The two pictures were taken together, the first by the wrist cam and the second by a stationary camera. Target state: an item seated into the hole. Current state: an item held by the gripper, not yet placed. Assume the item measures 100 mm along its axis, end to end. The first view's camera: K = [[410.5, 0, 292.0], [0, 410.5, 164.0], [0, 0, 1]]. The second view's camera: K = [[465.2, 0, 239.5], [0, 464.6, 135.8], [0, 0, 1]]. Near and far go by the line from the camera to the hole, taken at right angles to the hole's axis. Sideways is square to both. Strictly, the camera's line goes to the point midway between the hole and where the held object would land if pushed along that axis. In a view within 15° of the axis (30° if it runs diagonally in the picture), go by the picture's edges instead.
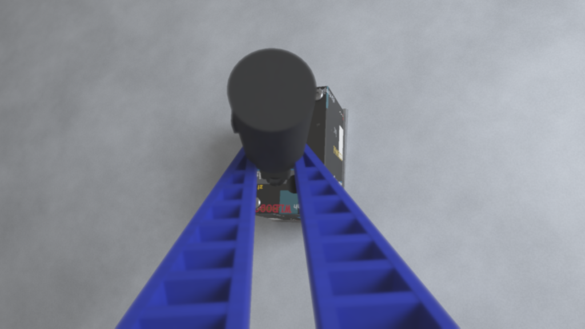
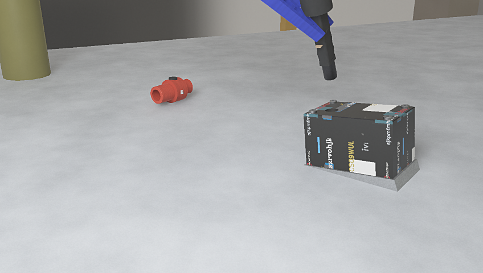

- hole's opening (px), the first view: [295, 184]
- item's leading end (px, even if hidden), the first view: [275, 176]
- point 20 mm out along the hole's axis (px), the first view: [282, 177]
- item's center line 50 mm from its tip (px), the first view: [274, 146]
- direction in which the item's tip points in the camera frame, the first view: [-0.03, 0.24, 0.97]
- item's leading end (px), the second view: [330, 77]
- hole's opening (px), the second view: [331, 110]
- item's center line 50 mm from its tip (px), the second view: [318, 16]
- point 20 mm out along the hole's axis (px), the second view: [330, 84]
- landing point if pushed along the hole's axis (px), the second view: [332, 109]
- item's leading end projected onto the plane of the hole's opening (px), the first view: [292, 184]
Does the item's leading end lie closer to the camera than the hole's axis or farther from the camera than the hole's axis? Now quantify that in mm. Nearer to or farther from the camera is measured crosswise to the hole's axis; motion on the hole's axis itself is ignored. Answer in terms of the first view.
farther, 1 mm
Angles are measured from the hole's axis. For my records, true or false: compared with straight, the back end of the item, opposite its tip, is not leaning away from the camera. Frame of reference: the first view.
True
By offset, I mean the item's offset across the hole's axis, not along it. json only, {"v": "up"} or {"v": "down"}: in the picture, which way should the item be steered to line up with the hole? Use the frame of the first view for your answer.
{"v": "up"}
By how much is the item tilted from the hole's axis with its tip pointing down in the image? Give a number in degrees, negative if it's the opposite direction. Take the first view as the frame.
11
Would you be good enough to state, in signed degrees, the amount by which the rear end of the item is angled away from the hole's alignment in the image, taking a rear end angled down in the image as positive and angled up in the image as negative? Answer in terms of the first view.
-11°
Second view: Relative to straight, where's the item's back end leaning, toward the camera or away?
It's leaning toward the camera.
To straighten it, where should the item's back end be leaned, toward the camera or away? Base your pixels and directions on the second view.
It should be leaned away from the camera.
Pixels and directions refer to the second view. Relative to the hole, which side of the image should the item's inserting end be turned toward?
Left
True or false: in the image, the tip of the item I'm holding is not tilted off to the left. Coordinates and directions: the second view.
True
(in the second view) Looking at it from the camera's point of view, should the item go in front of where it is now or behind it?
front
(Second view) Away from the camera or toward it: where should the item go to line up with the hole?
Toward it
